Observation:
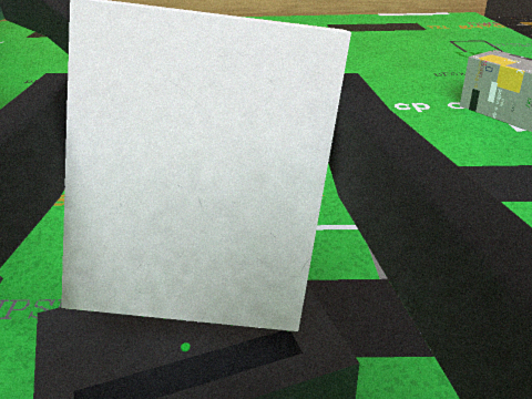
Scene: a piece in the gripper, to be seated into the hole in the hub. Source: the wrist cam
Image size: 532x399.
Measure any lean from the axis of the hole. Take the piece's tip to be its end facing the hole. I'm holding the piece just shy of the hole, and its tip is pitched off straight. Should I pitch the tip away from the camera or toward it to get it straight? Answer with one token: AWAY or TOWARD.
AWAY

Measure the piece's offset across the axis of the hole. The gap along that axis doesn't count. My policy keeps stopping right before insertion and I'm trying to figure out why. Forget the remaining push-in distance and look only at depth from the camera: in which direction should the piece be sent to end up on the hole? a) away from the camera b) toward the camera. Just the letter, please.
b

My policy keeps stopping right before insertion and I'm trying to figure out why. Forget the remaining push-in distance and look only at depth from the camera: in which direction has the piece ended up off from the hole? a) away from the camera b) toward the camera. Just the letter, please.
a

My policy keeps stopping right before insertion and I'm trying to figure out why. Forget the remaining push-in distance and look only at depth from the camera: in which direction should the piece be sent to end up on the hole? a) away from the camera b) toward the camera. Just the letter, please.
b

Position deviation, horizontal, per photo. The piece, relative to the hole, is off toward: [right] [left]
Left

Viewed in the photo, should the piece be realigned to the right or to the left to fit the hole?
Right

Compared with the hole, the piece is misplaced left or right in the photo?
Left

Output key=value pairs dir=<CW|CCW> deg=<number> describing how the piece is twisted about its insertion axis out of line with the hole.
dir=CW deg=18.8

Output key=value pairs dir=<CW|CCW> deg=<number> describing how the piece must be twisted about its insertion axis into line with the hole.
dir=CCW deg=18.8

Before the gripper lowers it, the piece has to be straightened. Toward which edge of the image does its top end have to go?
Left

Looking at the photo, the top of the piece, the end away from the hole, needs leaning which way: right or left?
left
